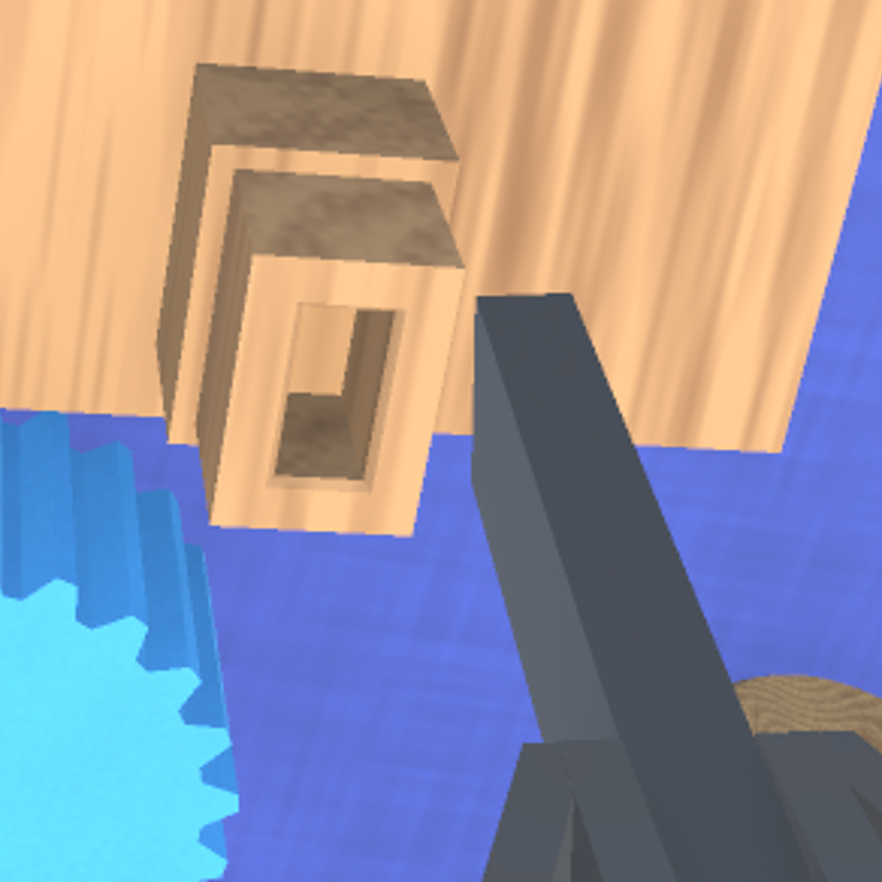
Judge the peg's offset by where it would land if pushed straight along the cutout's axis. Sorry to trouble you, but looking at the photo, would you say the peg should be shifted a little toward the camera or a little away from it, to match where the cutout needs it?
away
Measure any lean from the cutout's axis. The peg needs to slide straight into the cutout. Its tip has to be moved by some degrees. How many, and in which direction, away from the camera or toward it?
3 degrees, toward the camera.
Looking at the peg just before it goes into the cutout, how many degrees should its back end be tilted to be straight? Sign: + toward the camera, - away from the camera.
-3°
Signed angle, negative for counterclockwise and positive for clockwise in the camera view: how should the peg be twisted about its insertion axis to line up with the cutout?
9°
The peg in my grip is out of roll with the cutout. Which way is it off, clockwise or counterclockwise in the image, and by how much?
Counterclockwise, by 9°.
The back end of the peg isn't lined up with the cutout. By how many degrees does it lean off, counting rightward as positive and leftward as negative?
-2°
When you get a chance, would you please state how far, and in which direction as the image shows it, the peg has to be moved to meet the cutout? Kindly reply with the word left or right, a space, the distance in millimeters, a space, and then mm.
left 12.8 mm
